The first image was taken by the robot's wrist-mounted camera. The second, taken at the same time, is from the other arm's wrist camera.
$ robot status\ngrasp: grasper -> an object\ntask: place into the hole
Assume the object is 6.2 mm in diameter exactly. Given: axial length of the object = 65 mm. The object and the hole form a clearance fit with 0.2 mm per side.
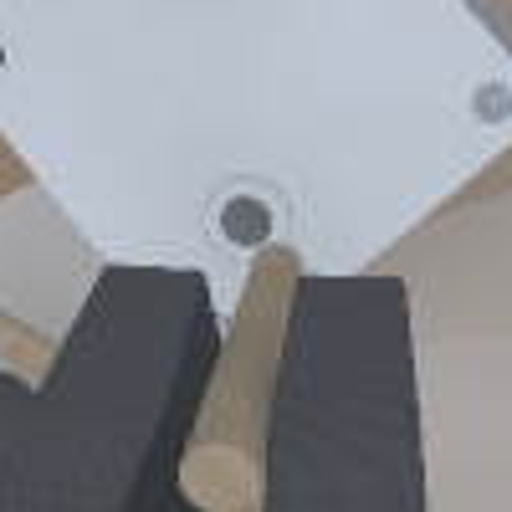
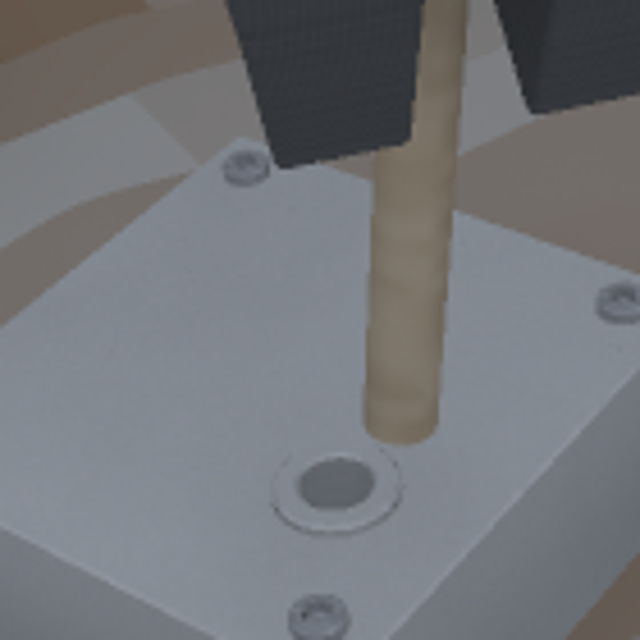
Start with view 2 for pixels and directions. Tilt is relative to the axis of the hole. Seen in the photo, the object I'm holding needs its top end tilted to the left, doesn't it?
Yes

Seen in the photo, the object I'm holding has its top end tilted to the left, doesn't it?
No

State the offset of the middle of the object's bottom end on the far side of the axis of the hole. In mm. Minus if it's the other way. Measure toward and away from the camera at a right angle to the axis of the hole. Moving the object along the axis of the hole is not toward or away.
-2.6

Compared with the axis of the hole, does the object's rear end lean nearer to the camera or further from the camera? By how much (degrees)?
0.8° further

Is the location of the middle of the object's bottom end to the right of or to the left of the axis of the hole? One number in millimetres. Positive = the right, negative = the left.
6.0

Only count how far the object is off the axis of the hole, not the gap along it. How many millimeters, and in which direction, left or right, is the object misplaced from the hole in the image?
6.0 mm, right
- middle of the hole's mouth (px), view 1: x=245, y=222
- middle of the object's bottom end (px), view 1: x=277, y=267
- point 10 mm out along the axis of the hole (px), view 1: x=227, y=240
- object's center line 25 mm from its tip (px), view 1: x=260, y=329
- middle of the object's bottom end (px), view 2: x=400, y=421
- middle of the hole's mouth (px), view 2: x=335, y=481
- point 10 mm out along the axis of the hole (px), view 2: x=324, y=394
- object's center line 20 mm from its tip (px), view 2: x=411, y=220
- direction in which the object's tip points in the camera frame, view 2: [0.00, 0.73, 0.68]
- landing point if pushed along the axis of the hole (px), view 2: x=407, y=494
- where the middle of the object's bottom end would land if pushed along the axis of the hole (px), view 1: x=290, y=251

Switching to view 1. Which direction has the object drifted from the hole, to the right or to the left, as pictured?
It has drifted to the right.
